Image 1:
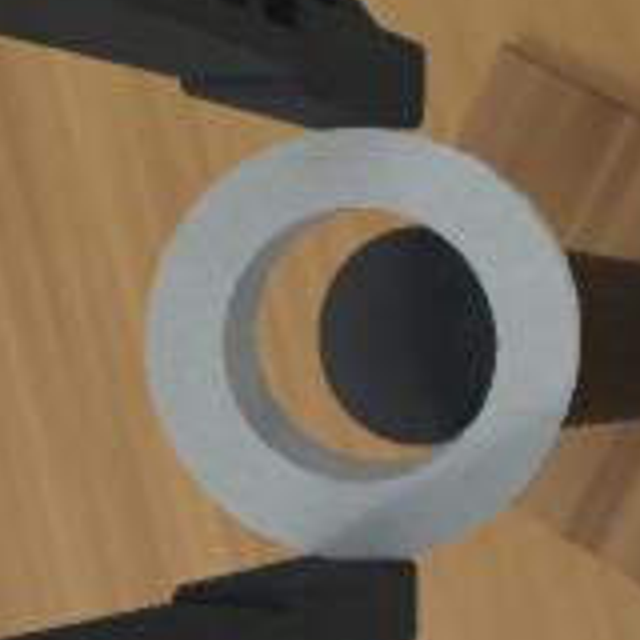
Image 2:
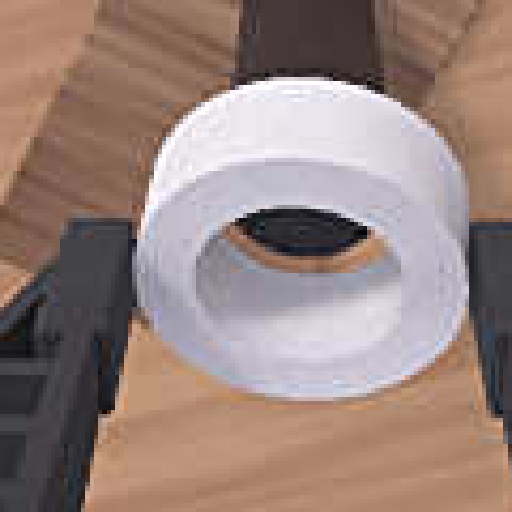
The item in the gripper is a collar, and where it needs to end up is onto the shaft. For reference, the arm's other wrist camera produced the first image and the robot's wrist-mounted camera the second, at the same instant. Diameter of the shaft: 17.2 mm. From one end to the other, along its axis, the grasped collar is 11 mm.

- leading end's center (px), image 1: [381, 334]
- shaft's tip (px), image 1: [417, 335]
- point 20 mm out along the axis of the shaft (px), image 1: [299, 333]
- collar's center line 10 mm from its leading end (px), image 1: [361, 344]
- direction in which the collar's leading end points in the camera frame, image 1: [0.05, -0.07, 1.00]
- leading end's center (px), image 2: [309, 203]
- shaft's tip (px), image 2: [308, 180]
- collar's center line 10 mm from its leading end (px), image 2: [300, 277]
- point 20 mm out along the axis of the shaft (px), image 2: [308, 276]
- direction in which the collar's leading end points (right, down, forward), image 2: [0.08, -0.64, 0.77]
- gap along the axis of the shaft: 6 mm
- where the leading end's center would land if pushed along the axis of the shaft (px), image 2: [309, 177]
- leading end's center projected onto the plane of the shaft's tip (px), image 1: [413, 334]
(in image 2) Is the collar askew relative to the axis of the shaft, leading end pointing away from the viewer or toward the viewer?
toward
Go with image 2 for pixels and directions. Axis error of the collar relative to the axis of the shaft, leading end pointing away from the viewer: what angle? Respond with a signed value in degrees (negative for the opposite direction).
-16
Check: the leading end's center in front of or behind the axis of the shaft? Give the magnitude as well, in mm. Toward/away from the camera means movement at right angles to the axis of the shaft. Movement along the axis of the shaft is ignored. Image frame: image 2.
0 mm
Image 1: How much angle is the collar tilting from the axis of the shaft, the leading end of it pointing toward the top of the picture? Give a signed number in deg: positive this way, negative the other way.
+4
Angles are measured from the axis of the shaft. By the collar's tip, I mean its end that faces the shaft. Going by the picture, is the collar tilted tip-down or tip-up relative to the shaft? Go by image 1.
tip-up
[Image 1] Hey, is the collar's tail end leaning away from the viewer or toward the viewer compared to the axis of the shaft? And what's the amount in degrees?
16 deg toward
